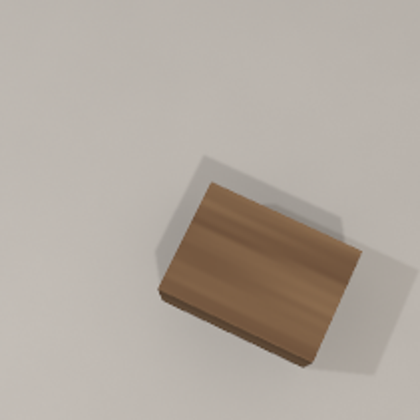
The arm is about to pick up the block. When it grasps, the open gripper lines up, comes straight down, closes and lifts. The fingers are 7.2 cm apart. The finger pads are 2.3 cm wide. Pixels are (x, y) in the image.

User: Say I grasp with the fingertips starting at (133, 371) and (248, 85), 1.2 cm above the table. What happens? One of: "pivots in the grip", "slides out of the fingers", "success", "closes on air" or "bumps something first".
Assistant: success
